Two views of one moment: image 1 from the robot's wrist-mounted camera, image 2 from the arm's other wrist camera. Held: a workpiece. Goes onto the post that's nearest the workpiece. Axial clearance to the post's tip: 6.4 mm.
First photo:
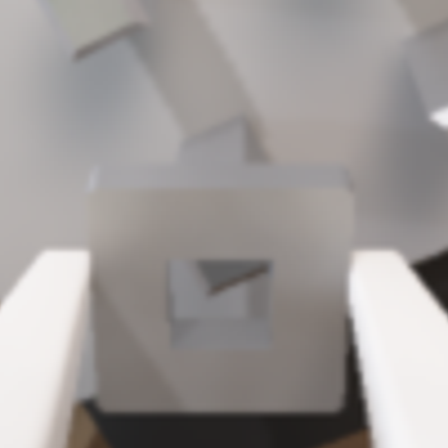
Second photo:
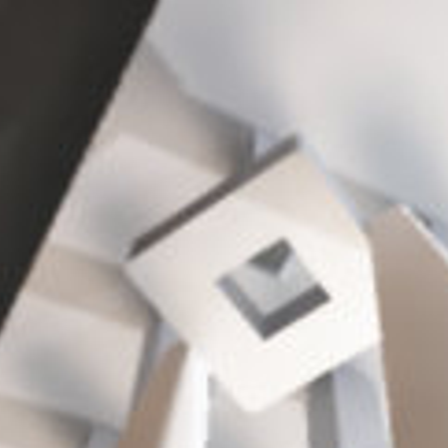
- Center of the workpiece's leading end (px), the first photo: (220, 275)
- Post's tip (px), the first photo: (224, 254)
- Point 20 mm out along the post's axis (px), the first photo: (221, 341)
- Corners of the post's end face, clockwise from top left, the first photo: (184, 242), (238, 218), (264, 266), (211, 289)
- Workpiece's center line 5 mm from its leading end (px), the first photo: (220, 296)
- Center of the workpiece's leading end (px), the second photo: (274, 266)
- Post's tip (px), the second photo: (269, 244)
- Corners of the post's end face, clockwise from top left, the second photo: (258, 213), (303, 235), (279, 274), (235, 253)
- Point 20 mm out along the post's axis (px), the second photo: (269, 312)
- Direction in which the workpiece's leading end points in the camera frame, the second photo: [0.00, -0.47, 0.88]
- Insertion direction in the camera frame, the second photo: [-0.02, -0.46, 0.89]
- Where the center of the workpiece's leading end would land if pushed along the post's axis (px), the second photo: (273, 246)
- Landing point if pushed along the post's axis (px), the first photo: (221, 250)
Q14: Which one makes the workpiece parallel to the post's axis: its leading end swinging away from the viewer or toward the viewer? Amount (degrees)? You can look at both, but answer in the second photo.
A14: 0°
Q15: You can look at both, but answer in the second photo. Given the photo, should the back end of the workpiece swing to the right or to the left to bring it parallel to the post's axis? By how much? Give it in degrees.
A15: Right, 1°
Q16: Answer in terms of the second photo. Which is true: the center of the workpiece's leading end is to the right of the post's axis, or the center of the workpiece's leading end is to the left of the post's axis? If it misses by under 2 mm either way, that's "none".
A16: none
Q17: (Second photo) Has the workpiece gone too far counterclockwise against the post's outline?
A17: No
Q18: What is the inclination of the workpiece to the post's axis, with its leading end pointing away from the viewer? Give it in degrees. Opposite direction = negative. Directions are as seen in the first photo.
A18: 0
